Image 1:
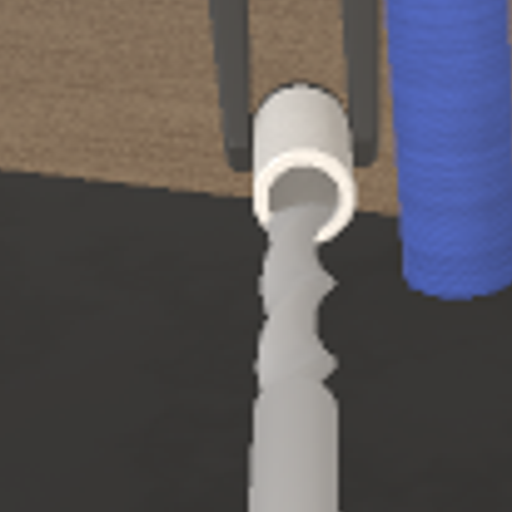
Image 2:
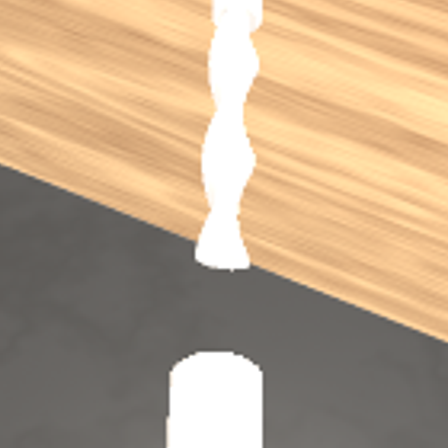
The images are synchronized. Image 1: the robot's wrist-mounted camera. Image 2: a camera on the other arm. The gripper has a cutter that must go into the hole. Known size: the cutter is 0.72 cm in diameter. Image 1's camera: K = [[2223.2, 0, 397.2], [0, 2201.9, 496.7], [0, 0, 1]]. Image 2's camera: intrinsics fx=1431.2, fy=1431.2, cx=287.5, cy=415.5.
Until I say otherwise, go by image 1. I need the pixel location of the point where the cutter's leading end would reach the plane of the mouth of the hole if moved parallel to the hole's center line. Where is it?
(297, 165)

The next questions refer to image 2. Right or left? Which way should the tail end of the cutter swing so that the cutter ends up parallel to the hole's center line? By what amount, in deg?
left, 1.3 degrees

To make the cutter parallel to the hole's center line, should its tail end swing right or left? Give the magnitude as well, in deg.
left, 1.3 degrees

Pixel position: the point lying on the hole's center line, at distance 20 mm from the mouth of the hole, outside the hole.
(220, 251)

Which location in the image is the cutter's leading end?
(222, 261)

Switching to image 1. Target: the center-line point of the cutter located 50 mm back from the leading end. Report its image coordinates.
(295, 441)

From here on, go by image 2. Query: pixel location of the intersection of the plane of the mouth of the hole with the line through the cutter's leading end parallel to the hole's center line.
(219, 358)

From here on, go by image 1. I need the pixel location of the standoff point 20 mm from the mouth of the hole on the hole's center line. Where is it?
(307, 272)

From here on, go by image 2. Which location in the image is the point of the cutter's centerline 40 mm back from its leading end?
(235, 40)

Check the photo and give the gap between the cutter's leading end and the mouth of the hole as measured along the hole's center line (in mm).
15 mm

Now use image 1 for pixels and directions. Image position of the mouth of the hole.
(304, 199)

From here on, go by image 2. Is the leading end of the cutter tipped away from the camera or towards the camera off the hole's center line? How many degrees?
away, 0.7 degrees

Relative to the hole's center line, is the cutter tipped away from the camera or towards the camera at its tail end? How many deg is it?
towards, 0.7 degrees

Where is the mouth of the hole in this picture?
(216, 376)

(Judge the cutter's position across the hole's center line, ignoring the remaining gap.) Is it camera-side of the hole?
Yes.

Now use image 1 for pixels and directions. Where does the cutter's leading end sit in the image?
(299, 219)

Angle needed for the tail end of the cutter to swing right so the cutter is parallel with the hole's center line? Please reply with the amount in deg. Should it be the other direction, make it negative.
1.3

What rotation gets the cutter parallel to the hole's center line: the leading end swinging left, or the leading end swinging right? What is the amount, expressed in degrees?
left, 1.3 degrees
